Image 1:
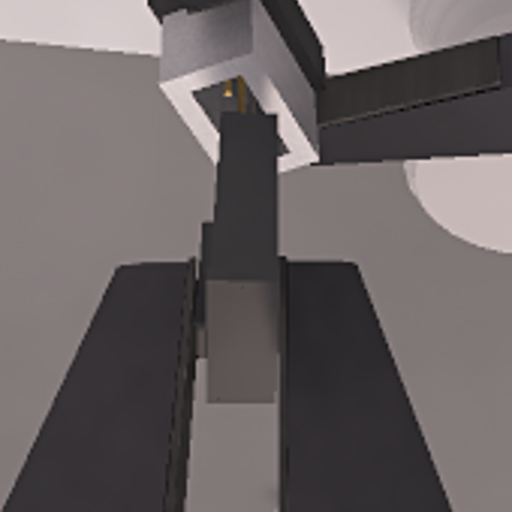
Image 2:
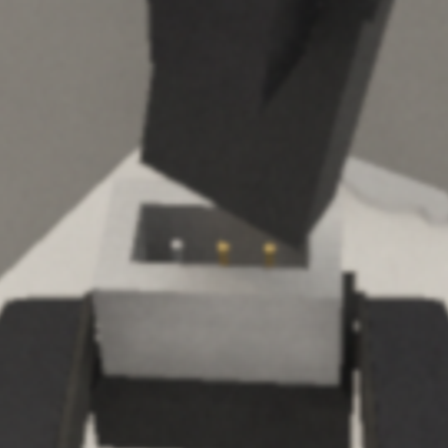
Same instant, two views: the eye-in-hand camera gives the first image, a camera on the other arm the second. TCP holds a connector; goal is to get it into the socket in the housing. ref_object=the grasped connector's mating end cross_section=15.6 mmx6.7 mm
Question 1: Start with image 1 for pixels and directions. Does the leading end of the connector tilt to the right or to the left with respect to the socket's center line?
Right

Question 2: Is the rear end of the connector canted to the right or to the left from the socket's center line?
Left

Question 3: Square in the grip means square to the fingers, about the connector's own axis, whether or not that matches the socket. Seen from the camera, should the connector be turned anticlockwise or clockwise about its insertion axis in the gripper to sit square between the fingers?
Anticlockwise

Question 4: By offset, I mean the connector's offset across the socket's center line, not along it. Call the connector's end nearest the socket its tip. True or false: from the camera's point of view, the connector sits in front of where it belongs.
True

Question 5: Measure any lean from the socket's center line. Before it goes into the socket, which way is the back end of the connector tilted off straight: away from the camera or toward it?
The back end is tilted 10° toward the camera.

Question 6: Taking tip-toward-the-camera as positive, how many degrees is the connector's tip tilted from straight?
-10 degrees

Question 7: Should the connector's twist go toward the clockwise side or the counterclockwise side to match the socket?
counterclockwise

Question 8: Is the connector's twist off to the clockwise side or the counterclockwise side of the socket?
clockwise
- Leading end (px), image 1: [248, 163]
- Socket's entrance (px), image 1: [241, 123]
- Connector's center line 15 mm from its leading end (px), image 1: [245, 249]
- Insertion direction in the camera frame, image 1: [-0.05, -0.64, 0.77]
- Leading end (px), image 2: [236, 183]
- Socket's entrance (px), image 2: [222, 235]
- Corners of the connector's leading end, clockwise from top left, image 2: [179, 117], [334, 201], [298, 254], [137, 165]
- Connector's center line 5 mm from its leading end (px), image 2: [245, 144]
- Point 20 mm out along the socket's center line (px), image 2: [213, 70]
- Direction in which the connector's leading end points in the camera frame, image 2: [-0.16, 0.74, 0.65]
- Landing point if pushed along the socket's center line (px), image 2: [239, 249]
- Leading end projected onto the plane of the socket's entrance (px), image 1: [247, 111]

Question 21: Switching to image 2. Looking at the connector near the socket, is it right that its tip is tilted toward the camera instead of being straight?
No

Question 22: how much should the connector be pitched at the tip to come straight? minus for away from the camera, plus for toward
+3°
